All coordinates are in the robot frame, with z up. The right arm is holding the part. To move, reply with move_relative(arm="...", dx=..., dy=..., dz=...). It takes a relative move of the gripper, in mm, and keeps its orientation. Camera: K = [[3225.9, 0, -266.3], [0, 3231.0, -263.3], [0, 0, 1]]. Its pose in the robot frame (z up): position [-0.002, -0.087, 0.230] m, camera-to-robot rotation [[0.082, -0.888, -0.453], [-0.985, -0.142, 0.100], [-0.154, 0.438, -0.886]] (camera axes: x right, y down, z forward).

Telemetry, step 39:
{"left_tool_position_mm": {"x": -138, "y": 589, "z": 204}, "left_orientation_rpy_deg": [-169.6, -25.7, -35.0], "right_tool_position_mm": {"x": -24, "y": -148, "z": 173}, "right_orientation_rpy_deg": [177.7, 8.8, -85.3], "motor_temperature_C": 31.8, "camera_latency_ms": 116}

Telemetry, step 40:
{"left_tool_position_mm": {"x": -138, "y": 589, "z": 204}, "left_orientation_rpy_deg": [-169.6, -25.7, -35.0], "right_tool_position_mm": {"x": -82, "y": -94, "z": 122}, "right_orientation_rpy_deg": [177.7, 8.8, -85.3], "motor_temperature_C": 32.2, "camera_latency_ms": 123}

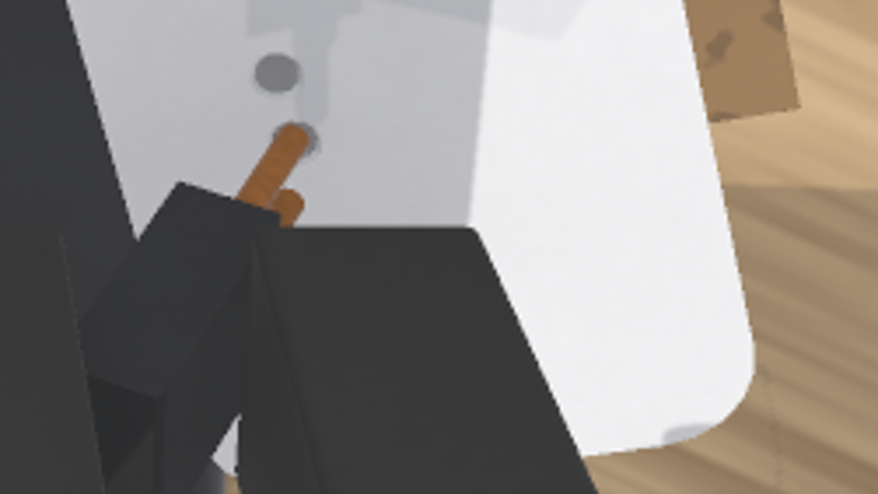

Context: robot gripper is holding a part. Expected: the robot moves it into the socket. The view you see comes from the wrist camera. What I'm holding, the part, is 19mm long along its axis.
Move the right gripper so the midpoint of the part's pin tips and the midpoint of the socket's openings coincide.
move_relative(arm="right", dx=1, dy=0, dz=-3)
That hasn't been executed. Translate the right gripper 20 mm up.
move_relative(arm="right", dx=0, dy=0, dz=20)
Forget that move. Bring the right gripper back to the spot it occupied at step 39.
move_relative(arm="right", dx=58, dy=-54, dz=51)
